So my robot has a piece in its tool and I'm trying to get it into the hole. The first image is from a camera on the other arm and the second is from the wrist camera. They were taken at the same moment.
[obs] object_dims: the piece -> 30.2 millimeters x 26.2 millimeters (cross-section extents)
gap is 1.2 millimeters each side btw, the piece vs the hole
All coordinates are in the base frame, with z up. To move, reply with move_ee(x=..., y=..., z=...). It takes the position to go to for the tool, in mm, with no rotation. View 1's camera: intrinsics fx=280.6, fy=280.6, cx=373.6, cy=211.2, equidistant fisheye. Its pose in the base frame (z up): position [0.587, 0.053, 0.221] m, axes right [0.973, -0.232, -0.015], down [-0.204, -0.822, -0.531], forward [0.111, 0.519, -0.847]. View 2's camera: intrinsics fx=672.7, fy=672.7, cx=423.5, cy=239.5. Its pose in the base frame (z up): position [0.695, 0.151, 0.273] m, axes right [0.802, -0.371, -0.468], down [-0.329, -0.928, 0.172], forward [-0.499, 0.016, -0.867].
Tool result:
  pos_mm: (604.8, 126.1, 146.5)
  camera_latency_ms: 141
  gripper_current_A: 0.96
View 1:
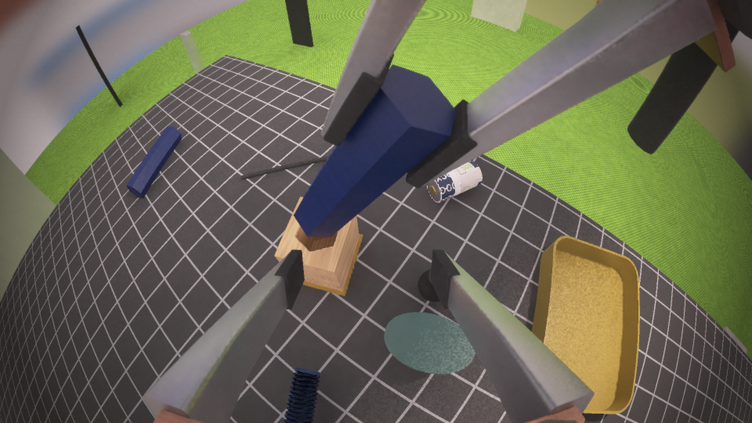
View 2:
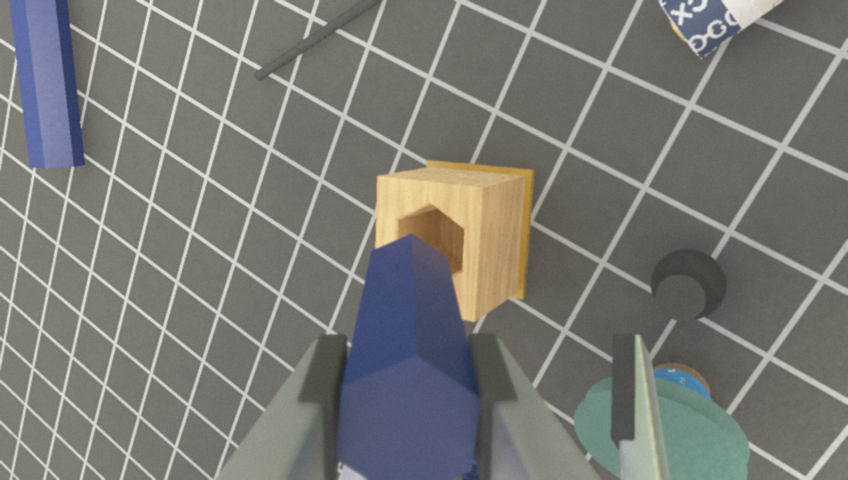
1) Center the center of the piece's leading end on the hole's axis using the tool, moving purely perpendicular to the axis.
move_ee(x=600.1, y=133.0, z=146.5)

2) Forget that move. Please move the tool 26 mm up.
move_ee(x=604.8, y=126.1, z=172.5)
